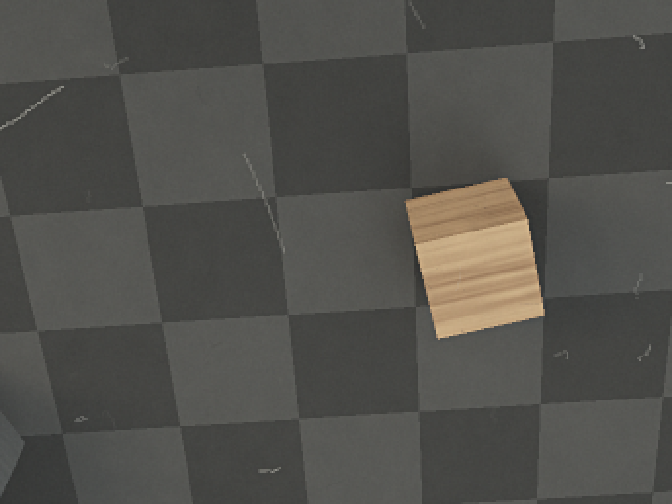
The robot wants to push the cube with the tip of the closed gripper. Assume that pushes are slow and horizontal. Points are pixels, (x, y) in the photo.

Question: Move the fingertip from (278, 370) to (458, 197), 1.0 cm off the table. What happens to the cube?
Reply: It slides, and turns clockwise by about 45° (seen from above).
